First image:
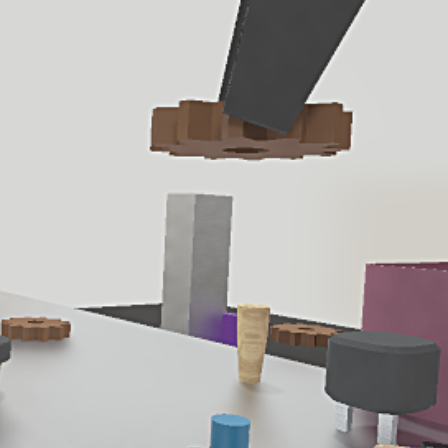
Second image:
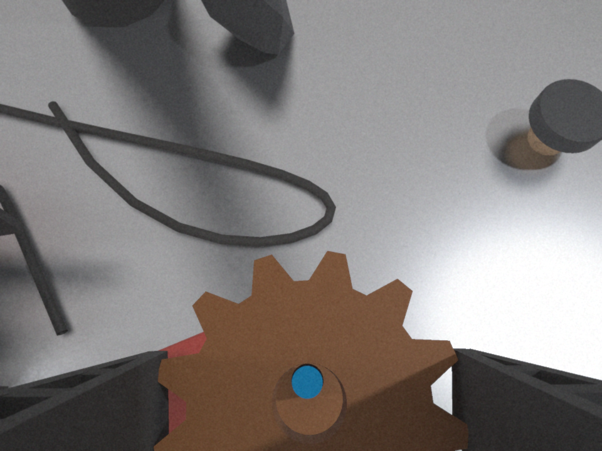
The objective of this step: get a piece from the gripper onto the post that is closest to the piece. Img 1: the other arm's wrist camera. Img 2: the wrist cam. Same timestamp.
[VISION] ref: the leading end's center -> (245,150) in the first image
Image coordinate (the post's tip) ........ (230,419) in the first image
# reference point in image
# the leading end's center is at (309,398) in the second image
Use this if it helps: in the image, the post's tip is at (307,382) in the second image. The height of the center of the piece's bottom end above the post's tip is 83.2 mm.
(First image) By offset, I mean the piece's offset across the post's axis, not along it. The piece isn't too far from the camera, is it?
Yes, it is.
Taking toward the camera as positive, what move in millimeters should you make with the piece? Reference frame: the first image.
0.7 mm
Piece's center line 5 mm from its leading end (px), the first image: (246,133)
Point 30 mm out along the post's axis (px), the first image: (236,324)
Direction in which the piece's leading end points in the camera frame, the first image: [-0.04, 1.00, 0.08]
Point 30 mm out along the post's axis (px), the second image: (306,385)
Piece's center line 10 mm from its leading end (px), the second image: (309,402)
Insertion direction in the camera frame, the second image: [0.02, 0.30, 0.95]
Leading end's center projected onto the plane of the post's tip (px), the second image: (309,382)
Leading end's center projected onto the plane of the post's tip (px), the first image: (230,418)
